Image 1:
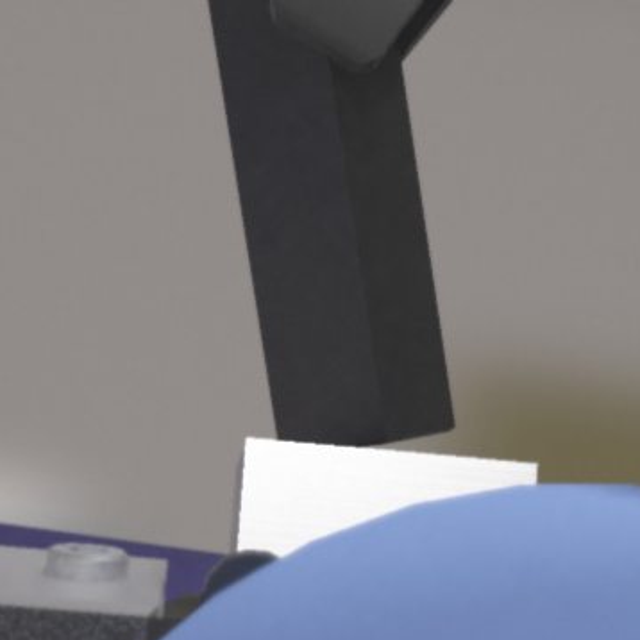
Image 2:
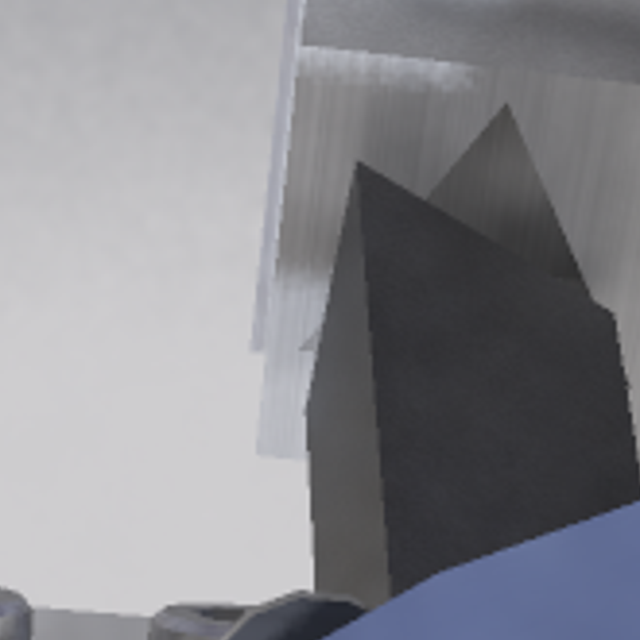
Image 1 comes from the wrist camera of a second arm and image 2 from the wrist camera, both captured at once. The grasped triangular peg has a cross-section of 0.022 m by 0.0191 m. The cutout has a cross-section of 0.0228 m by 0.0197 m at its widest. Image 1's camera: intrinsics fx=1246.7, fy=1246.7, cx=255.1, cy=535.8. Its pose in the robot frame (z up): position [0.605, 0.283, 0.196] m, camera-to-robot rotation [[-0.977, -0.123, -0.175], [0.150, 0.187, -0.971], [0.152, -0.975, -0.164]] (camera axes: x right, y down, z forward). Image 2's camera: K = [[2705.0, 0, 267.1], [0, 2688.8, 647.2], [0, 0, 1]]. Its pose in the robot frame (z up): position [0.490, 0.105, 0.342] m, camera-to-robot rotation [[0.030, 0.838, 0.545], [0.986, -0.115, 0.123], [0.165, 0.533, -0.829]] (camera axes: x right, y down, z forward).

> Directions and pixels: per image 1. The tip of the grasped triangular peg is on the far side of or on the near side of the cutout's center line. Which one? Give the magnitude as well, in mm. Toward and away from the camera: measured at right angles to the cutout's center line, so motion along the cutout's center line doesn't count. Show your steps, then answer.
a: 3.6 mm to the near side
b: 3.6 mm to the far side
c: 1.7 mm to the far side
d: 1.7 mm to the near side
Image 1: tip at (374, 444), cutout at (373, 466)
Image 2: tip at (424, 293), cutout at (478, 283)
Let g be the gap along the axis, d the offset away from image 1's camera, and s the offset to the right in image 1
s ≈ -0.1 mm
In image 1 it looks 2.6 mm out along the axis: 0.99 g - 0.12 d = 2.6
In image 2 it looks -3.5 mm across the axis (right is positive): -0.96 d + 0.27 s = -3.5
Solving: g = 3.1 mm, d = 3.6 mm
Answer: b
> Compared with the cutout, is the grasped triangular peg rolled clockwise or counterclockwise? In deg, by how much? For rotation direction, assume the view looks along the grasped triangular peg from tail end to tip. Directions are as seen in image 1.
Counterclockwise, 27 deg
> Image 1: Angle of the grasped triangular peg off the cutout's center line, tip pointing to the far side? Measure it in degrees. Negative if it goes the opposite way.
9
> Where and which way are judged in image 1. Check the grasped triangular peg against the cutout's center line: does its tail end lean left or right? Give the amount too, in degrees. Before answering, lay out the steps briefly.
Tip at (374, 444)
30 mm back along its center line: (335, 189)
If it were straight, that would be at (392, 196)
The difference has a component of 57.1 px left
At about 8.47 px/mm, that's 57.1 / 8.47 = 6.7 mm
Its tail end leans asin(6.7 / 30) = 13° that way, so its tip points right
Answer: Left, 13 deg
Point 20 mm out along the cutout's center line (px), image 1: (386, 295)
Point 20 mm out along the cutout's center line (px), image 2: (477, 435)
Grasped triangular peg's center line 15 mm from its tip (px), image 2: (441, 456)
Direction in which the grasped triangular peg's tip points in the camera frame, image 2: [-0.03, -0.76, 0.65]
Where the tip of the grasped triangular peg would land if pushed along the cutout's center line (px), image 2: (425, 272)
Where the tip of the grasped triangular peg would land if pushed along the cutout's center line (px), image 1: (372, 469)
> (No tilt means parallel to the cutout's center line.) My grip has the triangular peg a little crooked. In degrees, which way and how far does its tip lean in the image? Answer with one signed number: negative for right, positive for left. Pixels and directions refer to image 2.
5°
